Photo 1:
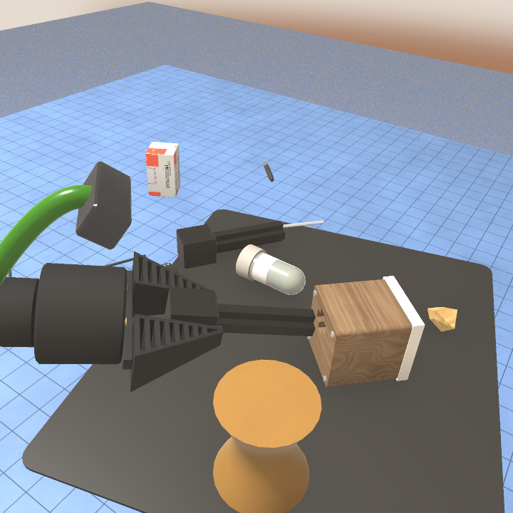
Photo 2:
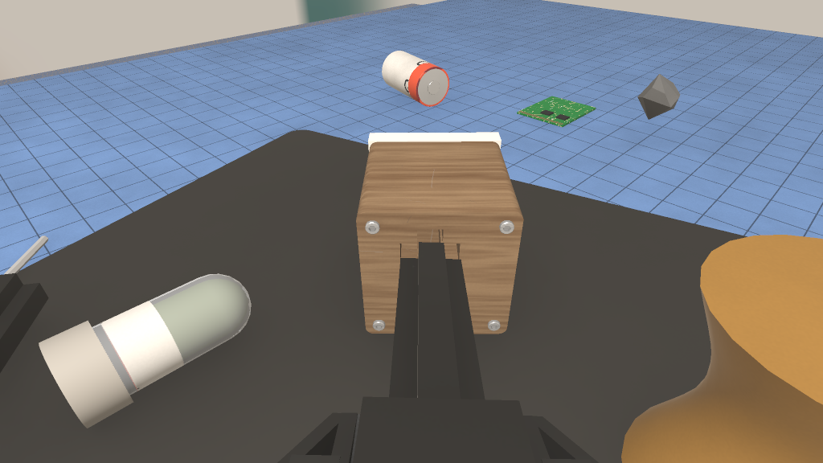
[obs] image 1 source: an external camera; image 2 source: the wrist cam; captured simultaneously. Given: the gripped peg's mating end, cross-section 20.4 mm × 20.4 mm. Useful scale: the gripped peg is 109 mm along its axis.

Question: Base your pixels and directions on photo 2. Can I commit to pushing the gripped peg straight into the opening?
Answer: No. Swing the gripped peg's rear end 11° away from the camera, pivoting on its tip. Then guide it straight in.
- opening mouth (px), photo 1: (321, 321)
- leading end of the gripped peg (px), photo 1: (310, 322)
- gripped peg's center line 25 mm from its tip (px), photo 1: (279, 321)
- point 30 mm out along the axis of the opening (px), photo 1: (283, 325)
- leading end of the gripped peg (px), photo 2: (430, 269)
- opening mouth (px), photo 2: (429, 253)
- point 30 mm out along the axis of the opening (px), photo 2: (432, 313)
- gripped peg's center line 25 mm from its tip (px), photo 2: (432, 309)
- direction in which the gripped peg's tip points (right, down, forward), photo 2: [0.02, -0.41, 0.91]
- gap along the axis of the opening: 8.6 mm
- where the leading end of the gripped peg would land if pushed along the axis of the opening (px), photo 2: (429, 254)
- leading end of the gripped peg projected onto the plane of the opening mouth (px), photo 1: (321, 321)
